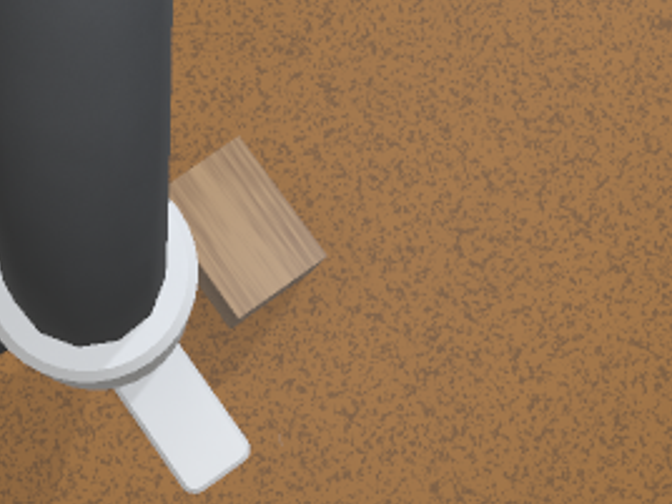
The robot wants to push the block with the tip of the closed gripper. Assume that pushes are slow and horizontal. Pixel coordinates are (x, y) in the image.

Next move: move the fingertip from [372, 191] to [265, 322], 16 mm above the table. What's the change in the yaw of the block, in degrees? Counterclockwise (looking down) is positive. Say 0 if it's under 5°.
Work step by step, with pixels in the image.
In the image, it goes mostly down.
The center of mass is at [234, 236]. Projected to the push's height, it's at [232, 240].
The push's line passes right of the center of mass.
Pushing down, right of the center of mass, turns it clockwise.
Answer: -44
